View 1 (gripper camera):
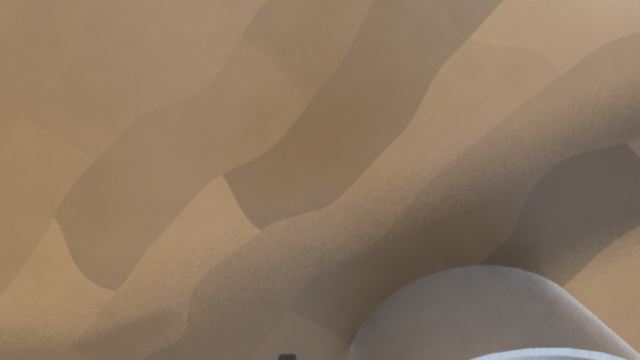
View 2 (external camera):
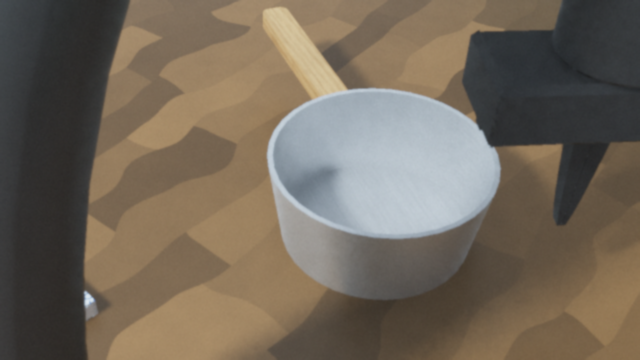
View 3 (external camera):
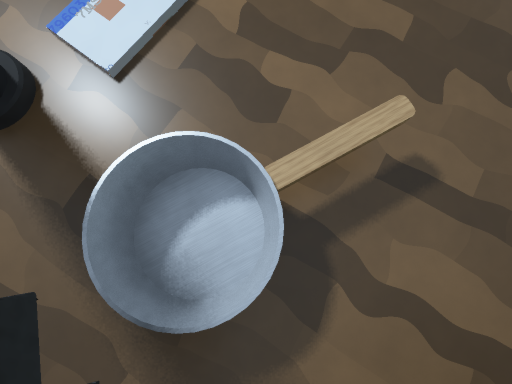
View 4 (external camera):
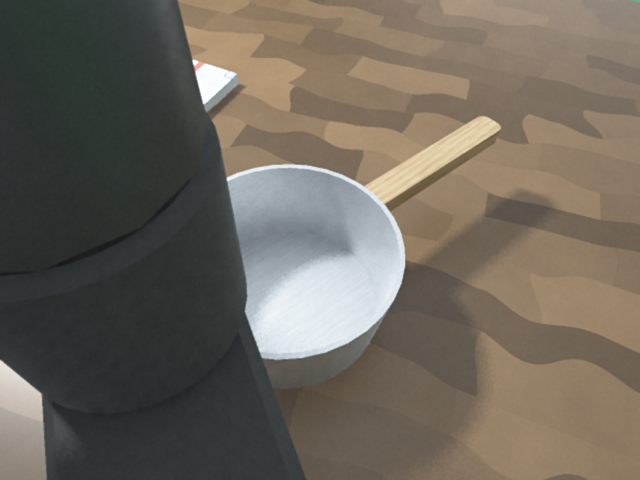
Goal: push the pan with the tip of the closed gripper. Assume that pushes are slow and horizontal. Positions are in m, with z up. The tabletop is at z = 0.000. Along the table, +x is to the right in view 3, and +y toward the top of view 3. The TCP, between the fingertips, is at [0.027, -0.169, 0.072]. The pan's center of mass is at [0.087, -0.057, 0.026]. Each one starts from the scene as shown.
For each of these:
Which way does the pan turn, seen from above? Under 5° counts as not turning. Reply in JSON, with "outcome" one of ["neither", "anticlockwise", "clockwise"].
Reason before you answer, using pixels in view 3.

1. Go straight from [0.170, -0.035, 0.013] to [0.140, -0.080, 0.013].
Center of mass: [202, 224]
Path: [291, 203] to [261, 251]
Looking along the push, its line passes 0.058 m left of the center of mass.
Pushing on the left turns it clockwise.
Answer: {"outcome": "clockwise"}

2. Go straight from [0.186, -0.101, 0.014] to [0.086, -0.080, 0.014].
Center of mass: [202, 224]
Path: [310, 273] to [202, 250]
Looking along the push, its line passes 0.023 m left of the center of mass.
Pushing on the left turns it clockwise.
Answer: {"outcome": "clockwise"}

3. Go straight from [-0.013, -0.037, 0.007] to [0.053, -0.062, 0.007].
Center of mass: [202, 224]
Path: [106, 206] to [171, 232]
Looking along the push, its line passes 0.017 m right of the center of mass.
Pushing on the right turns it counterclockwise.
Answer: {"outcome": "anticlockwise"}

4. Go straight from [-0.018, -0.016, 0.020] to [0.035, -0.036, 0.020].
Center of mass: [202, 224]
Path: [97, 183] to [150, 203]
Looking along the push, its line passes 0.001 m left of the center of mass.
That leaves almost no lever to turn it.
Answer: {"outcome": "neither"}

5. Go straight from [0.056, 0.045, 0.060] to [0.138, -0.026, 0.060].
Center of mass: [202, 224]
Path: [164, 104] to [258, 183]
Looking along the push, its line passes 0.057 m left of the center of mass.
Pushing on the left turns it clockwise.
Answer: {"outcome": "clockwise"}
